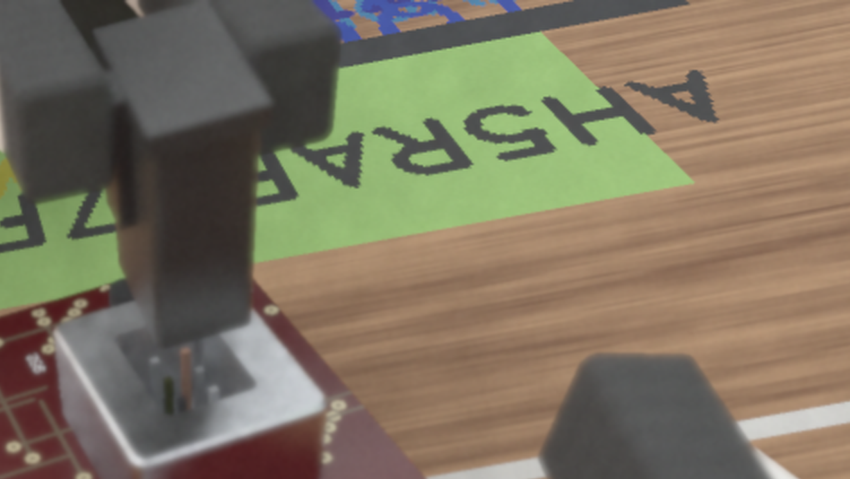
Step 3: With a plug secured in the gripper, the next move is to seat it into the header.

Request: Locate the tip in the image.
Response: (183, 292)
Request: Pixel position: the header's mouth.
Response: (183, 361)
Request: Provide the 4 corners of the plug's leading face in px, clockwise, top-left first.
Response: (116, 260), (206, 235), (253, 326), (157, 353)
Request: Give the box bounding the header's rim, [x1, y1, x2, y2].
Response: [111, 309, 260, 417]
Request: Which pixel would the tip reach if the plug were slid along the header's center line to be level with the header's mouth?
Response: (184, 333)
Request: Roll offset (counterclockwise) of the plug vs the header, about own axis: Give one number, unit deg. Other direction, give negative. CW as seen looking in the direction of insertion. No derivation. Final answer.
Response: -5
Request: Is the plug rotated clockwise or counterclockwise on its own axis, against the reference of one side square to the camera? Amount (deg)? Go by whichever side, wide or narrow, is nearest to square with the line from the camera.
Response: counterclockwise, 18°
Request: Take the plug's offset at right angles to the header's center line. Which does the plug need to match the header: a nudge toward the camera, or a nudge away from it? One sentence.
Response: It needs a nudge toward the camera.
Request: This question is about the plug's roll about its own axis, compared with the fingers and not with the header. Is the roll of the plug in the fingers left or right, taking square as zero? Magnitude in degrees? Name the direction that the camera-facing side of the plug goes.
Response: 0°
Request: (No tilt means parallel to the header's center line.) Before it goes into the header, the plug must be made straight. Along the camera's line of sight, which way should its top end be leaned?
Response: Away from the camera
